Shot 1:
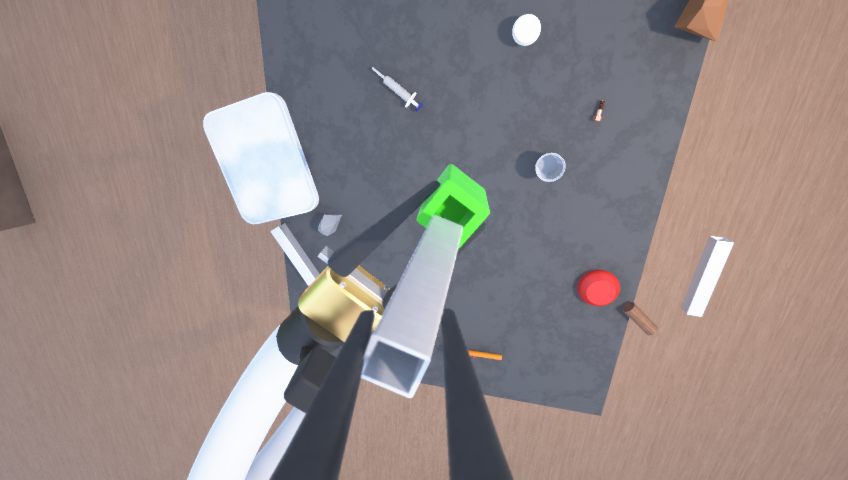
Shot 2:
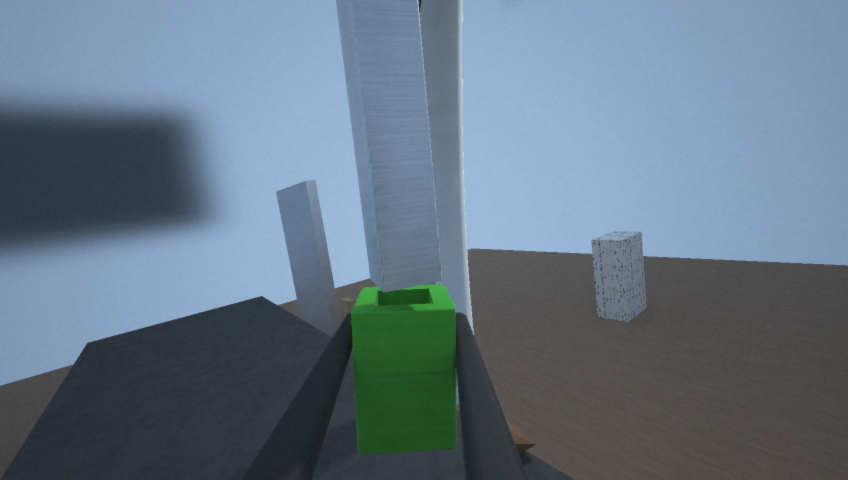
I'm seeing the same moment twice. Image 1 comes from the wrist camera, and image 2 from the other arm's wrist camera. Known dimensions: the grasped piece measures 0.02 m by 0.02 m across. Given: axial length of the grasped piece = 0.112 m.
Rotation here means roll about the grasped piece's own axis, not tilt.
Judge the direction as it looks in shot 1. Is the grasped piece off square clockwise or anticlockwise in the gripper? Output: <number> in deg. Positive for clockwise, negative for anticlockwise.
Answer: +21

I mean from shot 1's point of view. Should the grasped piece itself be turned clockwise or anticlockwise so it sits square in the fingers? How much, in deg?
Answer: 21° anticlockwise

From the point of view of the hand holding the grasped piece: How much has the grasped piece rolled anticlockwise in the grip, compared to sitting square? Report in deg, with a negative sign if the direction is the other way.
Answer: -21

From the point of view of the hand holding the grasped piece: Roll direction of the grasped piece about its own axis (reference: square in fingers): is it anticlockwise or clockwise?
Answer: Clockwise
